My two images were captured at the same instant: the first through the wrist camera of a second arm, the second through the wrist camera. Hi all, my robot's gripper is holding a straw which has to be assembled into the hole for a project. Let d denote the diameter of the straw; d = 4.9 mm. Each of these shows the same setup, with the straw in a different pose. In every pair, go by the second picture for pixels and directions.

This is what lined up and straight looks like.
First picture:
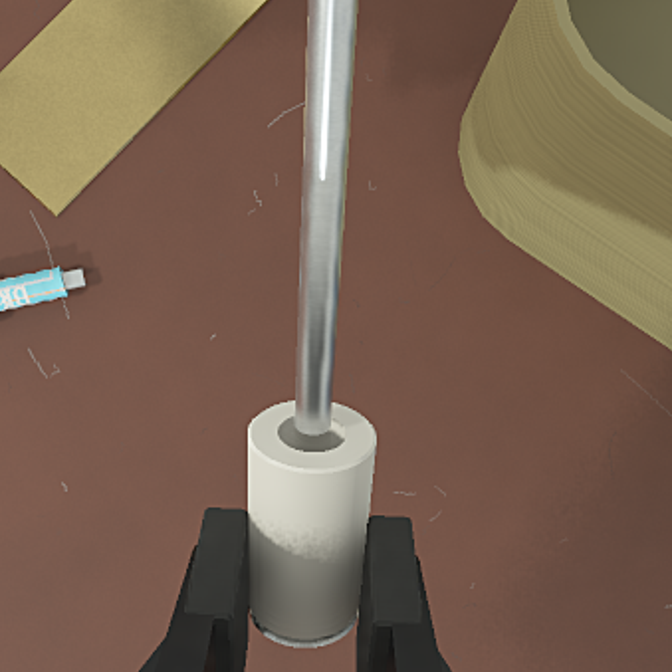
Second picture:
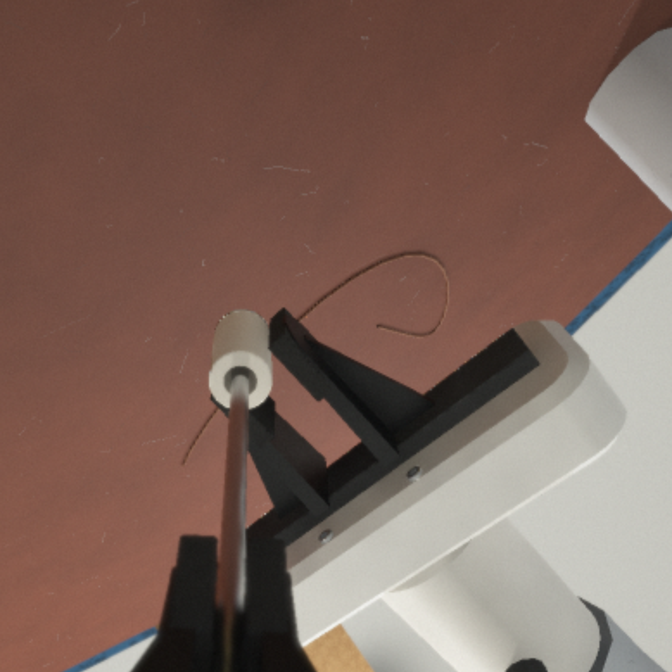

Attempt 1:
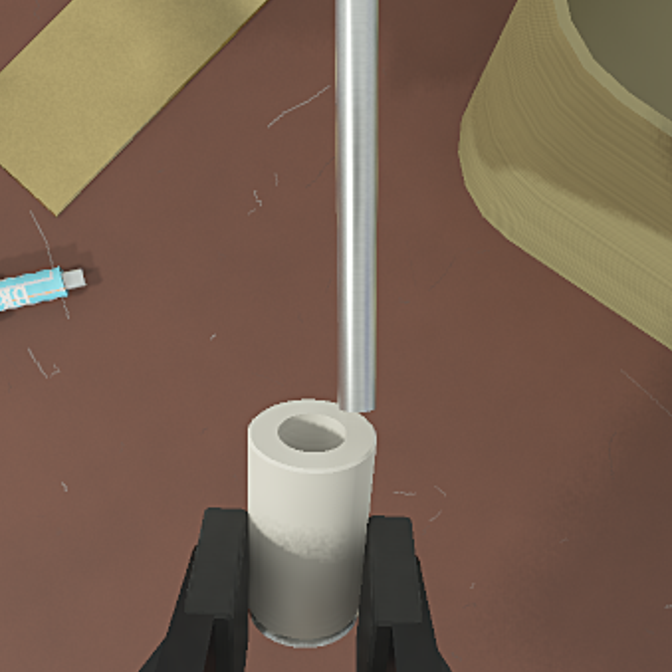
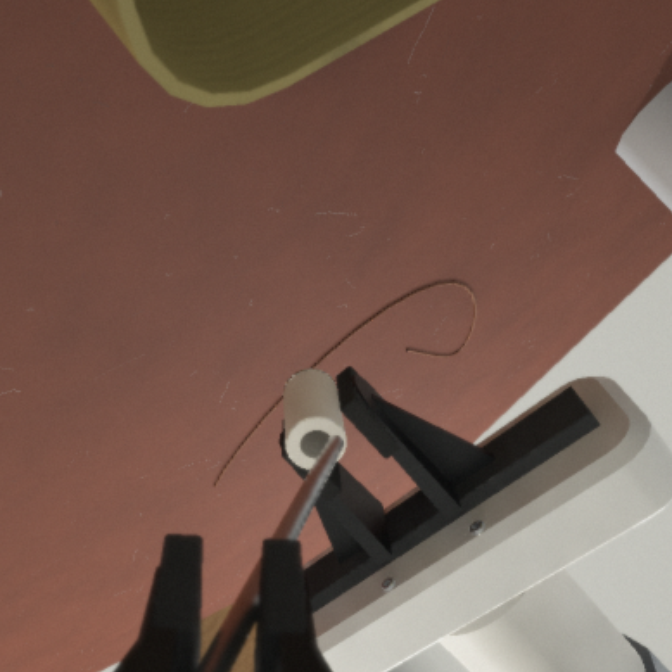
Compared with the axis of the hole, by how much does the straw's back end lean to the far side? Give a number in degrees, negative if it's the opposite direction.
-13
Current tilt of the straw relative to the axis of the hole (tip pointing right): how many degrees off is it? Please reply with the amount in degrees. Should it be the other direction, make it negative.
13

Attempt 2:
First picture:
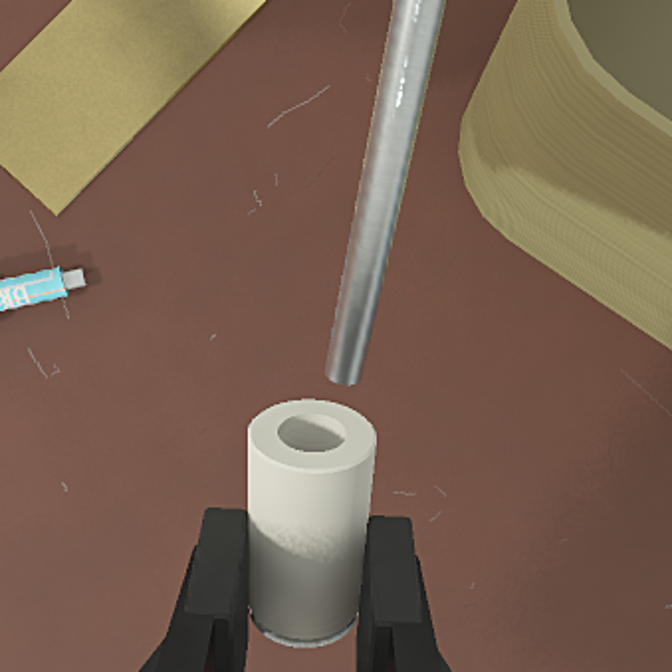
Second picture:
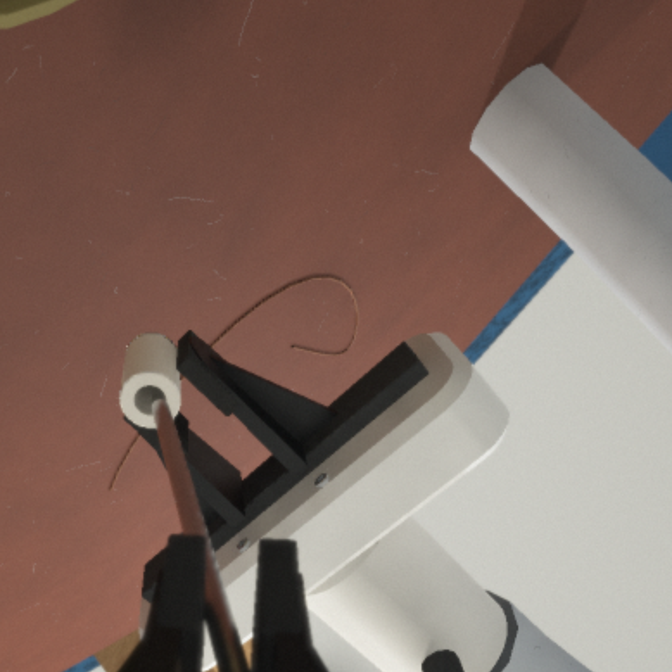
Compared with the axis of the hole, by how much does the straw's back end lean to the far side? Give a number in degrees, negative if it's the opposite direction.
-3
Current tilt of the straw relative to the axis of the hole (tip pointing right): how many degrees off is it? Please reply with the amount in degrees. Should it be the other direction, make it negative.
-6

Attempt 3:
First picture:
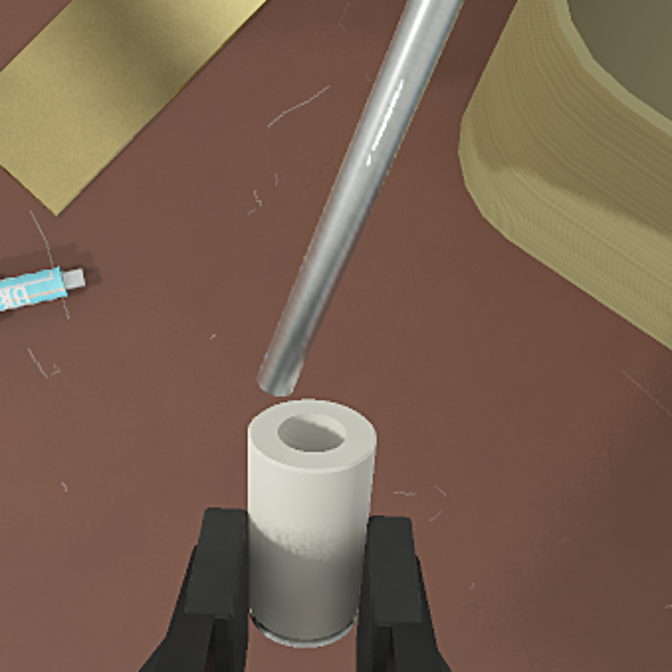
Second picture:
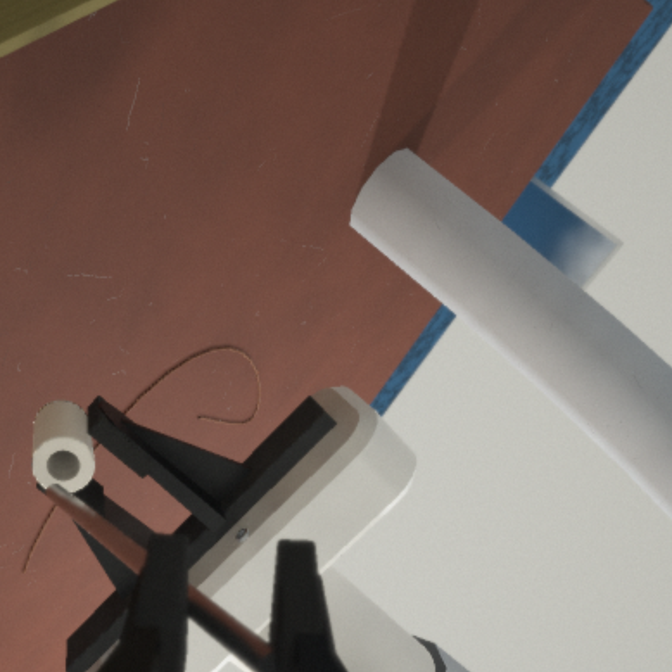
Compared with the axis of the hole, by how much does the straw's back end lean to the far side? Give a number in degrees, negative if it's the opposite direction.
-11
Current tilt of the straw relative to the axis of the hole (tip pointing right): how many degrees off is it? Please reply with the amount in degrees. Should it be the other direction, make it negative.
-15

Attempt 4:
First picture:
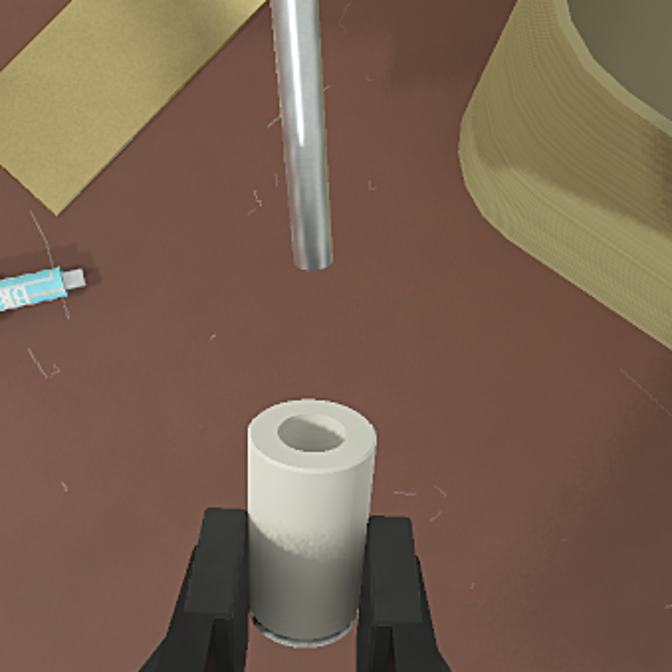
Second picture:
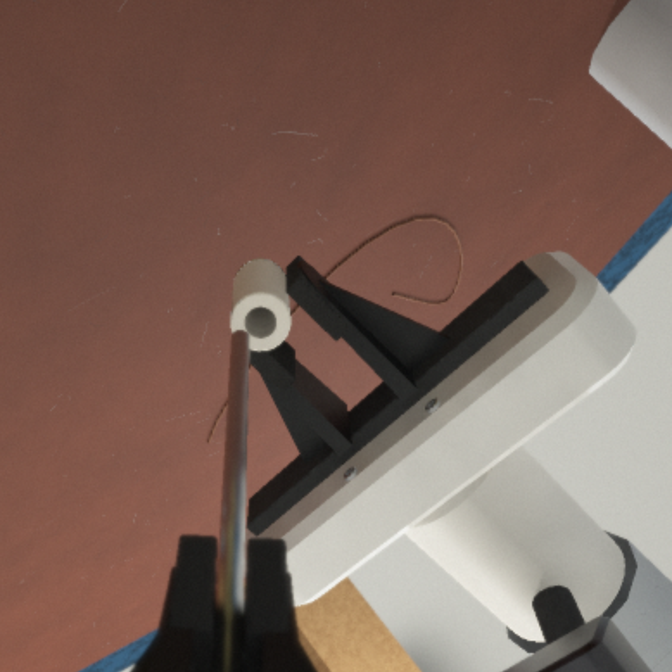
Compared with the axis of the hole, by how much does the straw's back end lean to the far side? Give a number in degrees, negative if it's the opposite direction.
8
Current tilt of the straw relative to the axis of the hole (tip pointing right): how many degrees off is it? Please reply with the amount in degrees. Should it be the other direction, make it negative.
0
